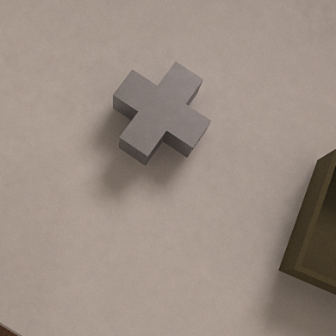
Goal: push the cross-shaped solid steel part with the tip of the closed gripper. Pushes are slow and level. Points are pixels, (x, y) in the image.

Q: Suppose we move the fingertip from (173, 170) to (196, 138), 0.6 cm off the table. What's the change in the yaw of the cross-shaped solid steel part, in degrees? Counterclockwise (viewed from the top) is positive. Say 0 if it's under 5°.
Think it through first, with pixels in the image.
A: In the image, it goes mostly up.
The center of mass is at (160, 114).
The push's line passes right of the center of mass.
Pushing up, right of the center of mass, turns it counterclockwise.
Answer: 29
